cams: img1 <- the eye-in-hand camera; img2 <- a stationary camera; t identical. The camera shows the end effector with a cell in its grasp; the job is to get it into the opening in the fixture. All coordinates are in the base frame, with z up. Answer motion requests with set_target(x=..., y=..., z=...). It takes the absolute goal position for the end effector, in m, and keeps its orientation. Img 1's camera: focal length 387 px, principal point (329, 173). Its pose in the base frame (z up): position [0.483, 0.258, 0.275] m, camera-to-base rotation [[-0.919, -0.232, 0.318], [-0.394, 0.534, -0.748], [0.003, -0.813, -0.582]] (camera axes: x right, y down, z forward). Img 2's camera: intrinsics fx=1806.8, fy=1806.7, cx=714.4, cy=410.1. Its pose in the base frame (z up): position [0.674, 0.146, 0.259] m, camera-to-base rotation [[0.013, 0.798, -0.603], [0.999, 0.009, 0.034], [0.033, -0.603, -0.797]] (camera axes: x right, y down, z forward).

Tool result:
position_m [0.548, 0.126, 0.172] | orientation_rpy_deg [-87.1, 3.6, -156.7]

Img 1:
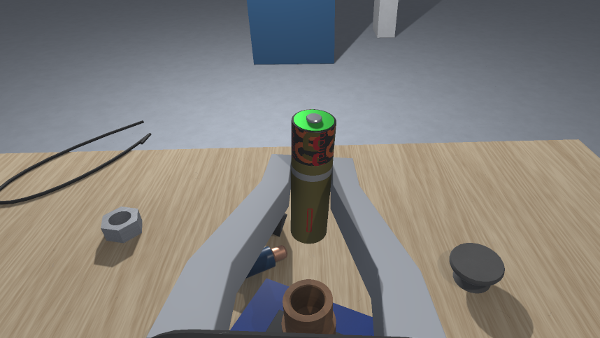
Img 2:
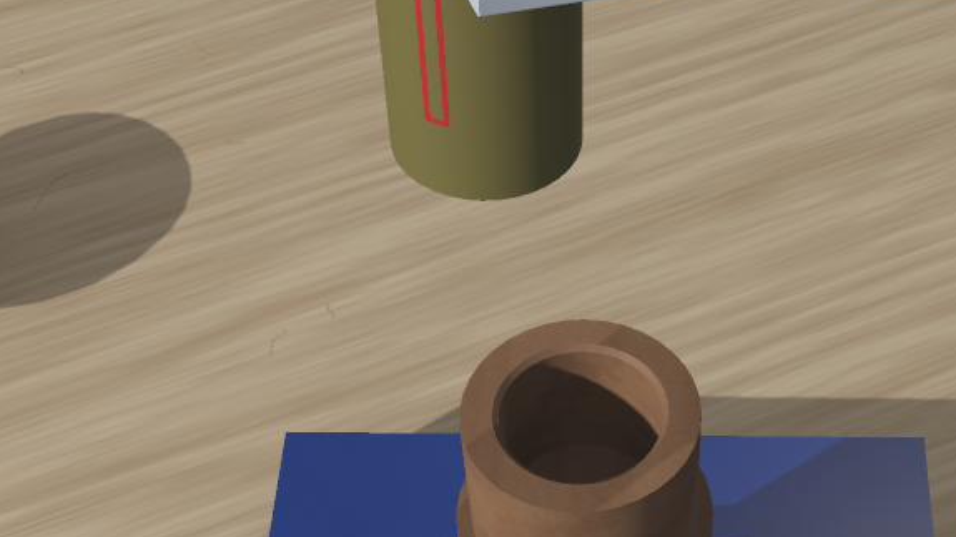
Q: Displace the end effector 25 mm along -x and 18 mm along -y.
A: set_target(x=0.523, y=0.108, z=0.172)
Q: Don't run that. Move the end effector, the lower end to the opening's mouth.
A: set_target(x=0.546, y=0.134, z=0.126)
